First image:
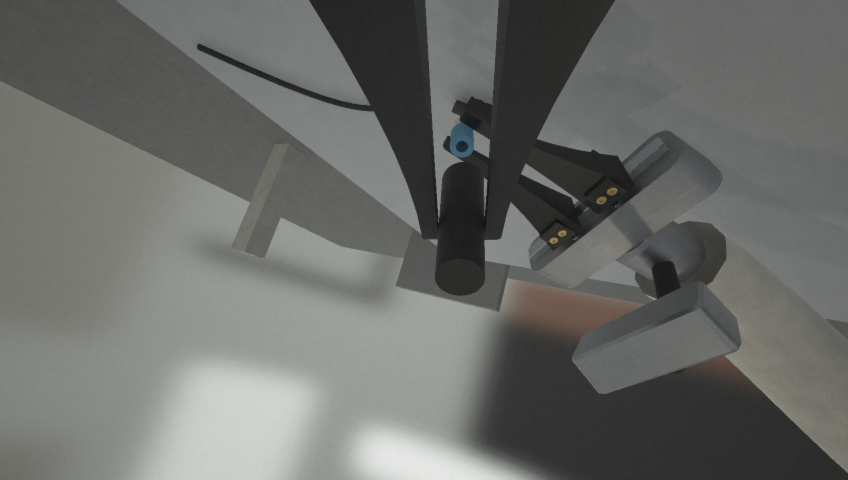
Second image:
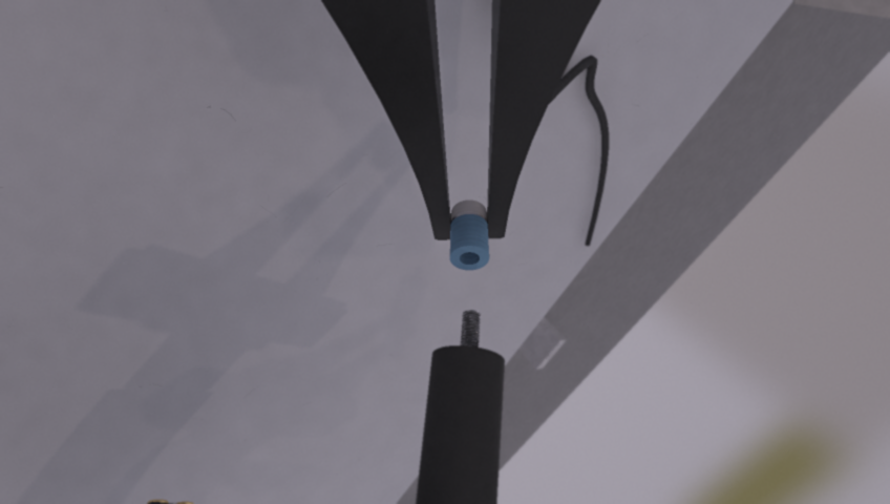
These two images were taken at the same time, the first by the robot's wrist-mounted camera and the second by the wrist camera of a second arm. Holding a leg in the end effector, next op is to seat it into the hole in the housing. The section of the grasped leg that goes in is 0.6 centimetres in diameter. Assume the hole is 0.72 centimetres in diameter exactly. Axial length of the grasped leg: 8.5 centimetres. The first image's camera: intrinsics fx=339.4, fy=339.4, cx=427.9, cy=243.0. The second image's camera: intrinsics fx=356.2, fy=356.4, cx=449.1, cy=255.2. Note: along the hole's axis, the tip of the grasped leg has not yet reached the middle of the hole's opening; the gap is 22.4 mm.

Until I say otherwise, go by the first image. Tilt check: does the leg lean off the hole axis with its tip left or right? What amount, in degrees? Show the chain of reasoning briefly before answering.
Tip at (463, 169)
50 mm back along its center line: (461, 221)
If it were straight, that would be at (463, 232)
The difference has a component of 2.0 px left
At about 2.38 px/mm, that's 2.0 / 2.38 = 0.8 mm
Its rear end leans asin(0.8 / 50) = 1° that way, so its tip points right
Answer: right, 1°
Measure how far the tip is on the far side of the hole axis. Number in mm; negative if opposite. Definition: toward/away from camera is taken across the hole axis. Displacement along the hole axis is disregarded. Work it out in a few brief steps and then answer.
The first image: tip at (463, 169), hole at (462, 146)
The second image: tip at (471, 313), hole at (469, 258)
Let g be the gap along the axis, d the offset away from the first image's camera, and s the offset to the right in the first image
s ≈ 0.7 mm
In the first image it looks 11.6 mm out along the axis: 0.48 g + 0.88 d = 11.6
In the second image it looks 16.9 mm out along the axis: 0.79 g - 0.34 d - 0.52 s = 16.9
Solving: g = 22.3 mm, d = 1.0 mm
Answer: 1.0
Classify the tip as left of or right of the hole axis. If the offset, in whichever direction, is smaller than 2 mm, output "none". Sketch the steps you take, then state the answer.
Tip at (463, 169), hole at (462, 146)
Gap along the axis ≈ 22.4 mm
Pushed straight in, it lands at (463, 148)
Its miss has a component of 1.1 px right
Scale that way ≈ 1.73 px/mm
Offset = 1.1 / 1.73 = 0.6 mm
Answer: none
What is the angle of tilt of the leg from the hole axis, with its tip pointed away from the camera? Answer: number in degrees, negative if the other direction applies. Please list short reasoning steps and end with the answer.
Tip at (463, 169)
50 mm back along its center line: (461, 221)
If it were straight, that would be at (463, 232)
The difference has a component of 10.8 px toward the camera
At about 1.77 px/mm, that's 10.8 / 1.77 = 6.1 mm
Its rear end leans asin(6.1 / 50) = 7° that way, so its tip points away from the camera
Answer: 7
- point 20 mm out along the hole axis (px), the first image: (462, 165)
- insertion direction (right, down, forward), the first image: [0.07, -0.70, 0.71]
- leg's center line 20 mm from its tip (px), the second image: (466, 379)
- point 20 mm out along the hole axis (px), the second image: (470, 308)
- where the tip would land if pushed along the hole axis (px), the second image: (470, 256)
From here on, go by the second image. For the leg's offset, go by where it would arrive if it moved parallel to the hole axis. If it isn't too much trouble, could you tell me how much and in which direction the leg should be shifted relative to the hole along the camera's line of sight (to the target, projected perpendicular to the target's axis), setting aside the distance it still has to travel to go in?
1.1 mm away from the camera
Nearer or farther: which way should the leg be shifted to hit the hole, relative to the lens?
Farther
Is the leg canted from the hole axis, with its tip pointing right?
yes
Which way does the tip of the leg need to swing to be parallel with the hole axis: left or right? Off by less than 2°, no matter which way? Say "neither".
left
